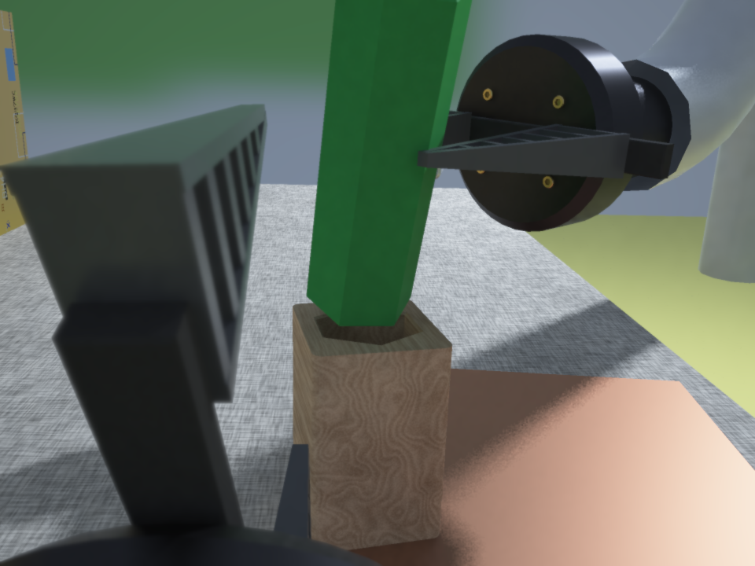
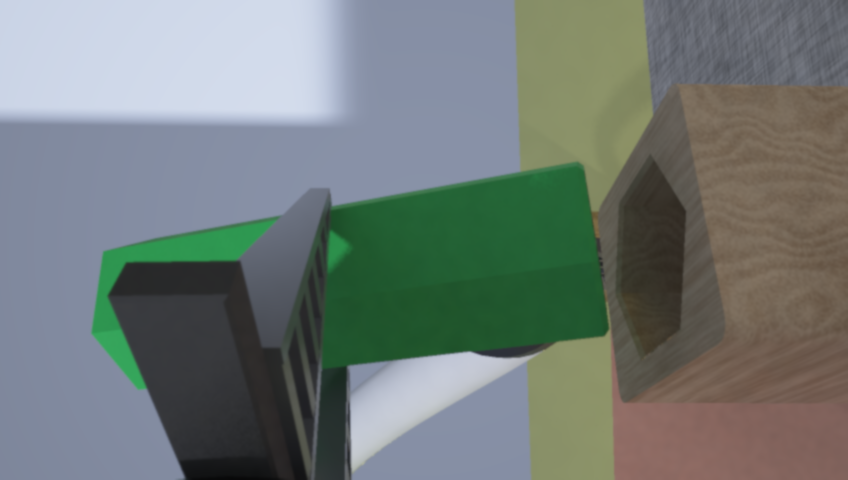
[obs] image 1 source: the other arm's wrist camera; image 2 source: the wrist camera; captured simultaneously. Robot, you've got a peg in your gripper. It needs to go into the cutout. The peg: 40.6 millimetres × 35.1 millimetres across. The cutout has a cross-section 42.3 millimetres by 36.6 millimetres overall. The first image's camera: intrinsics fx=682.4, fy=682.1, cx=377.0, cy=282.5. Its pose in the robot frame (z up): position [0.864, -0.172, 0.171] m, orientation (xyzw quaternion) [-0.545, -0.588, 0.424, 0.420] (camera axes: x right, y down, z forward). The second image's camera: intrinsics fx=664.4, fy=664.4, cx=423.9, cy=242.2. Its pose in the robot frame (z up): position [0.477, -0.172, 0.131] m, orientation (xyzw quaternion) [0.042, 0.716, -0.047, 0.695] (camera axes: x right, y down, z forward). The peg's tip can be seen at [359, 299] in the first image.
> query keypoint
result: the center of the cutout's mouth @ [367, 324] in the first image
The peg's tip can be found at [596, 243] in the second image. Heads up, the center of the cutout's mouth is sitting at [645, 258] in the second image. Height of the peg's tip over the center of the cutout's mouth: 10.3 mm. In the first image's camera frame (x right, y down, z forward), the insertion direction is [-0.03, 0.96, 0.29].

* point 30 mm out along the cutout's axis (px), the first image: [369, 248]
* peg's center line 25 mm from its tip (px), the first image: [367, 243]
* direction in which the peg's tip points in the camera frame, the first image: [-0.14, 0.81, 0.56]
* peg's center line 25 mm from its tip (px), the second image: [482, 260]
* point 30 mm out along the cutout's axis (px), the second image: [505, 257]
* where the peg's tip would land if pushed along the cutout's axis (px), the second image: [643, 243]
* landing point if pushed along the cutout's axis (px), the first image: [358, 324]
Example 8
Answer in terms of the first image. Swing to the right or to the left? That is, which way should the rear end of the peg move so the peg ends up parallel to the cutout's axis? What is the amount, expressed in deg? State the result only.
left, 6°
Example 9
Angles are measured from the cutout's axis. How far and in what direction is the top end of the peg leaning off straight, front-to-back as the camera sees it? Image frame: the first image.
18° toward the camera
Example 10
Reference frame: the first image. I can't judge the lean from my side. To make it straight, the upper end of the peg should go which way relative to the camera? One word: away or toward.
away
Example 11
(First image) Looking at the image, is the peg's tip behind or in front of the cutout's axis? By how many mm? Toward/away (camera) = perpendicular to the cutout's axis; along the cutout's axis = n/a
in front, 0.7 mm
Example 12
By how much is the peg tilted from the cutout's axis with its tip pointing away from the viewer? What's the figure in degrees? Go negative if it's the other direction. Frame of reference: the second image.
-17
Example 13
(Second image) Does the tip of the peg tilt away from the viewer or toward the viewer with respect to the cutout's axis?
toward
